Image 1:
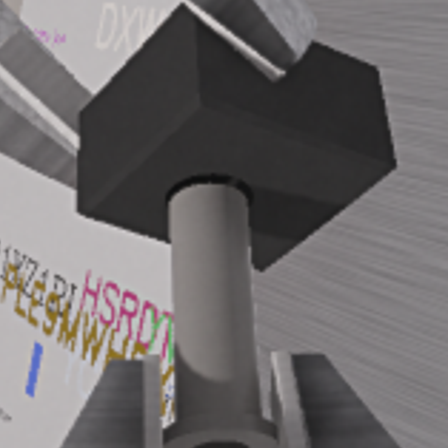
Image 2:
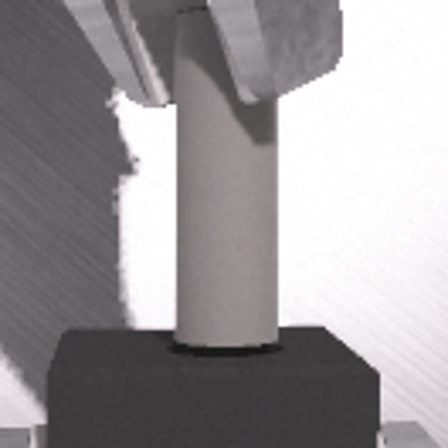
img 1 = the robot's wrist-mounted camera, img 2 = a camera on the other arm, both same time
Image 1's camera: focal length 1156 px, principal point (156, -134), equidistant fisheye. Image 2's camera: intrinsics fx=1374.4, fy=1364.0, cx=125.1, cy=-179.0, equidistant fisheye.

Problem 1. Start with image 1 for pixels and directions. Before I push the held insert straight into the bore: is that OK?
Yes. It's lined up and straight, so guide it straight in.
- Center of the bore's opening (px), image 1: (209, 199)
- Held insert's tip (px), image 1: (208, 205)
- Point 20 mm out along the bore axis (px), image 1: (217, 337)
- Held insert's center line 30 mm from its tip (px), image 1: (218, 422)
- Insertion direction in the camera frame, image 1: [-0.02, -0.63, 0.78]
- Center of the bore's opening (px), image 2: (224, 348)
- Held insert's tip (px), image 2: (226, 339)
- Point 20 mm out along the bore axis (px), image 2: (224, 142)
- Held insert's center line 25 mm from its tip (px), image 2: (226, 80)
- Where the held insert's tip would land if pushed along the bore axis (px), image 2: (226, 348)
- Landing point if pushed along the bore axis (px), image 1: (208, 199)
